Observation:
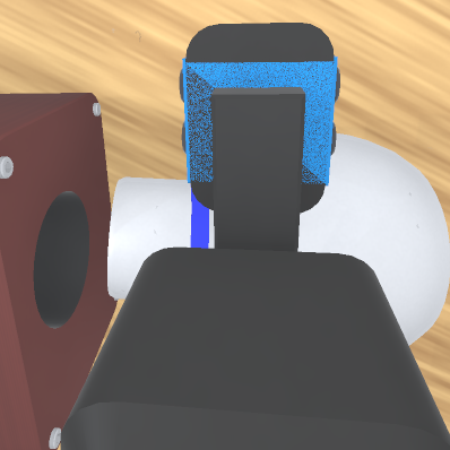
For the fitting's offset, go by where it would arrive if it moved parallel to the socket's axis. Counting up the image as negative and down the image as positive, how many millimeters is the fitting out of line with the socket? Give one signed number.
-5 mm

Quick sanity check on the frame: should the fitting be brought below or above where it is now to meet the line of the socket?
Below

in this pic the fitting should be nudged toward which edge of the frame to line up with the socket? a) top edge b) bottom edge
b

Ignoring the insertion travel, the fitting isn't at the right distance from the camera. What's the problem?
It's too close to the camera.

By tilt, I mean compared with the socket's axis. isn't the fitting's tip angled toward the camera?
yes

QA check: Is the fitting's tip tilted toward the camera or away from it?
The tip is tilted 11° toward the camera.

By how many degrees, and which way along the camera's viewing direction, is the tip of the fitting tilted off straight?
11° toward the camera
